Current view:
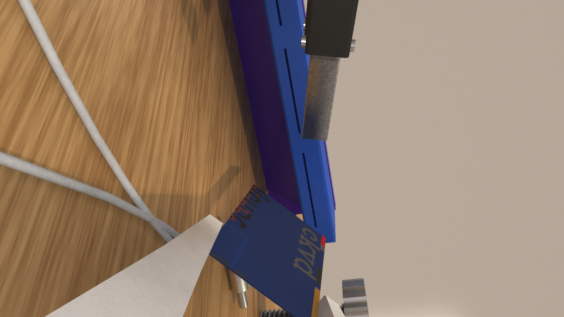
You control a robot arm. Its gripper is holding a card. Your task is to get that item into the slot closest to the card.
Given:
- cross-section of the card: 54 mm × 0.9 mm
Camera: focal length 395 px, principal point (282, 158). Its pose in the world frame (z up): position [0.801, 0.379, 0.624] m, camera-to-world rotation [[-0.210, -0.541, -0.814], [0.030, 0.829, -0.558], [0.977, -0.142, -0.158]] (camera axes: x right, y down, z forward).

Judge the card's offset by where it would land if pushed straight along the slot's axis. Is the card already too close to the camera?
No

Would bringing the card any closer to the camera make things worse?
No

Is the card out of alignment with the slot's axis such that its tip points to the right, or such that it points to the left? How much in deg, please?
2° right

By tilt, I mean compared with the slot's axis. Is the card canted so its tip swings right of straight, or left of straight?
Right

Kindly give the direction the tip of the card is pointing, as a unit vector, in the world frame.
[-0.69, -0.73, 0.03]

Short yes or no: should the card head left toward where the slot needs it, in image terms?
No

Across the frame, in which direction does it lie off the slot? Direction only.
left

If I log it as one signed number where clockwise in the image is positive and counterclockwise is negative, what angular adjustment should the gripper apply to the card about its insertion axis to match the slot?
44°

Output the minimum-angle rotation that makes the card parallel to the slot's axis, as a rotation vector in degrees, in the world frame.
[1, -1, 3]

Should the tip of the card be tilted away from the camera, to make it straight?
No

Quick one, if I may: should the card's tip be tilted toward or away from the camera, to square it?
Toward
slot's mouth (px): (309, 191)
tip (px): (289, 211)
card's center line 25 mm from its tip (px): (283, 228)
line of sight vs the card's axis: 23°
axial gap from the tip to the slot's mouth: 35.0 mm
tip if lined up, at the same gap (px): (306, 212)
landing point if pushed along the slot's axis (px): (294, 191)
